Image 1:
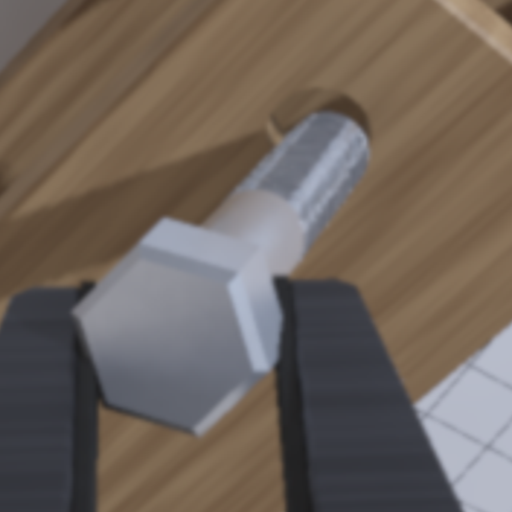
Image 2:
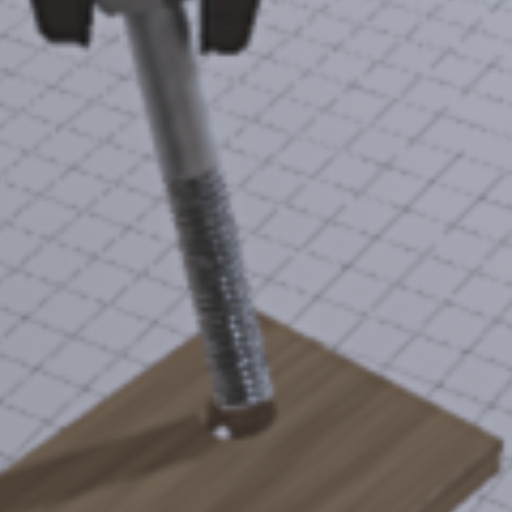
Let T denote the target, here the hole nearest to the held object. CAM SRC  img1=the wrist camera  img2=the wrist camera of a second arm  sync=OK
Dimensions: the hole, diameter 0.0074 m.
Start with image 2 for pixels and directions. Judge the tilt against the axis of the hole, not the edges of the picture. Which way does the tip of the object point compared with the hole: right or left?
Right
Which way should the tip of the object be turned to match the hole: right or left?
Left
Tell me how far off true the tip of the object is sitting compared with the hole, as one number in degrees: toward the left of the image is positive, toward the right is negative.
-8°
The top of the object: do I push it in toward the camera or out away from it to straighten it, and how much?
In toward the camera, 19 degrees
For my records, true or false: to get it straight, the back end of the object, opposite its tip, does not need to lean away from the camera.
True
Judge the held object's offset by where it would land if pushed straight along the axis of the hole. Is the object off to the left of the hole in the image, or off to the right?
It's off to the right.
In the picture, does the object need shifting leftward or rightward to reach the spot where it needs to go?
It needs shifting leftward.
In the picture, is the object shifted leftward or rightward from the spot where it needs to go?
It's shifted rightward.
